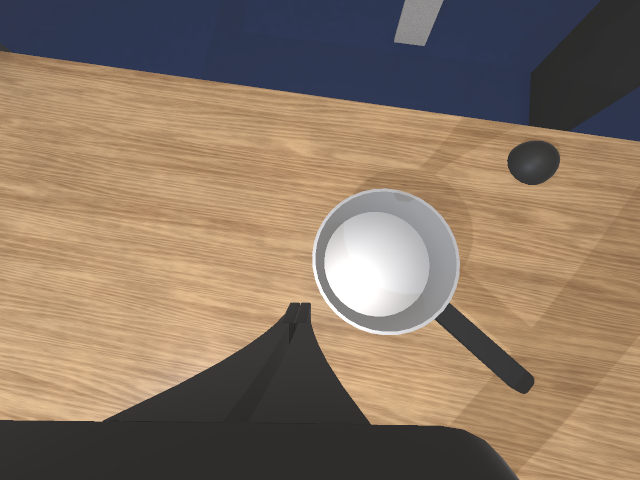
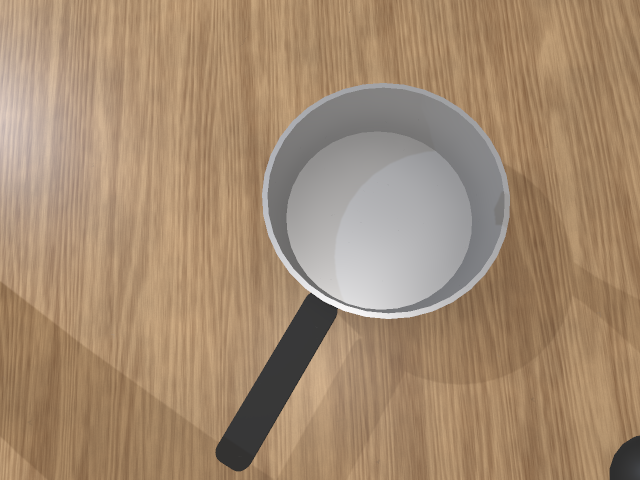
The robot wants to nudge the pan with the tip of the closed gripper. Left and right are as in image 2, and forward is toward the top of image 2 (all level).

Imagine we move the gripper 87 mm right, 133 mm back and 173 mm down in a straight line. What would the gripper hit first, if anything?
The pan
